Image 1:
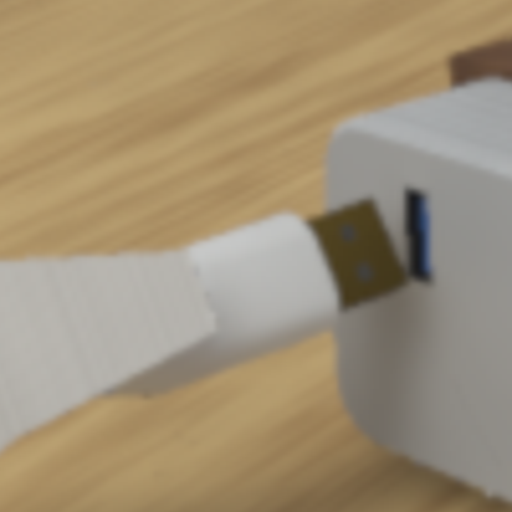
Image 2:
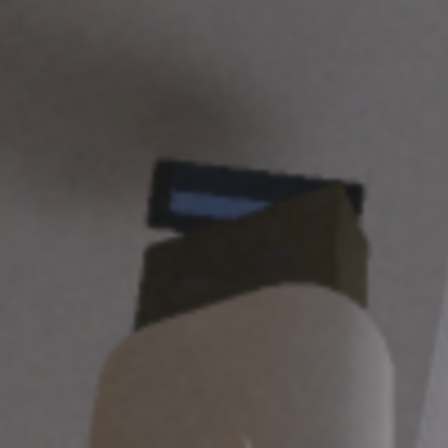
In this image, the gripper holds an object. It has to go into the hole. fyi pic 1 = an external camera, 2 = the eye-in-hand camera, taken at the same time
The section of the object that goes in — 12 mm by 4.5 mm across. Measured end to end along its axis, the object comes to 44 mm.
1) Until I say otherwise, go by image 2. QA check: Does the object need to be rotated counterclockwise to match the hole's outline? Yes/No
No
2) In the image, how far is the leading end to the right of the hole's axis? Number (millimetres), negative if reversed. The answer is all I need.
0.1
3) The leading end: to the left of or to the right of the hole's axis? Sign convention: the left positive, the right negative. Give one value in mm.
-0.1
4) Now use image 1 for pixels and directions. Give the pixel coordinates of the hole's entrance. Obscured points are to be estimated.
[417, 236]
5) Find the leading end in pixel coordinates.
[383, 244]
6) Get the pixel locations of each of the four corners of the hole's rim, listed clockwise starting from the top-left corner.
[403, 185], [427, 193], [432, 286], [407, 277]
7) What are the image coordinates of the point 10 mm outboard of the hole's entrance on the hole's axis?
[355, 255]
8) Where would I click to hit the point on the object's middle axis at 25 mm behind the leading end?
[221, 303]
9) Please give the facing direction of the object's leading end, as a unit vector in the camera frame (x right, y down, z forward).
[0.83, -0.30, 0.46]
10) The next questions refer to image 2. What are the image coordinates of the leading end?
[256, 244]
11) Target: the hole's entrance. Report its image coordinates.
[255, 205]
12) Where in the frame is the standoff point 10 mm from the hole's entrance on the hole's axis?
[254, 312]
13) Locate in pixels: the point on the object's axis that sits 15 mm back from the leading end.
[241, 412]
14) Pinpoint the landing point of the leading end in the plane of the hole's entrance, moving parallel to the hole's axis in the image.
[257, 194]
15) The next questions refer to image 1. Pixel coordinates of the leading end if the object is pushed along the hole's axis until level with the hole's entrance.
[413, 234]
